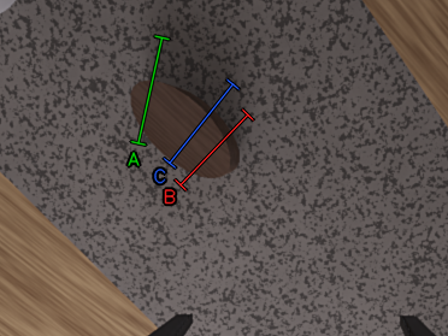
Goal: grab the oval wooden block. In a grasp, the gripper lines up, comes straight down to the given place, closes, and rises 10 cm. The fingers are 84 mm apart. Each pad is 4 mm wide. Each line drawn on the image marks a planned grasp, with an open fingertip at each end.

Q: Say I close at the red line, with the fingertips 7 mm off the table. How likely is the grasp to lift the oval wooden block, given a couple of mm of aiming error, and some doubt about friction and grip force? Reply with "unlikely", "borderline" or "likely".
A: likely
